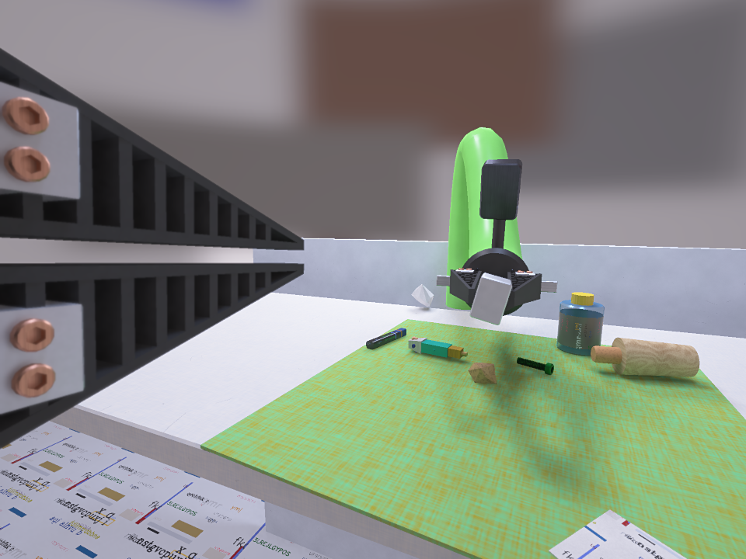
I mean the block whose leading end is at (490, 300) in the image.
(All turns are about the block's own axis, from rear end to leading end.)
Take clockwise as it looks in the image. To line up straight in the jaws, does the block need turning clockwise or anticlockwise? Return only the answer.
anticlockwise
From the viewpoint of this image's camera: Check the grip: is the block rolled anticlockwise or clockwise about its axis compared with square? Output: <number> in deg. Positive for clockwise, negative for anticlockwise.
14
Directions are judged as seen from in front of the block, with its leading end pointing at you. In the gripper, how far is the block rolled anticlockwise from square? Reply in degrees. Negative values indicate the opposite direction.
-14
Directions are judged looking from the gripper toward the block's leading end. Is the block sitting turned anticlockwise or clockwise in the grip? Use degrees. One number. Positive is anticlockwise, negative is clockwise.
14
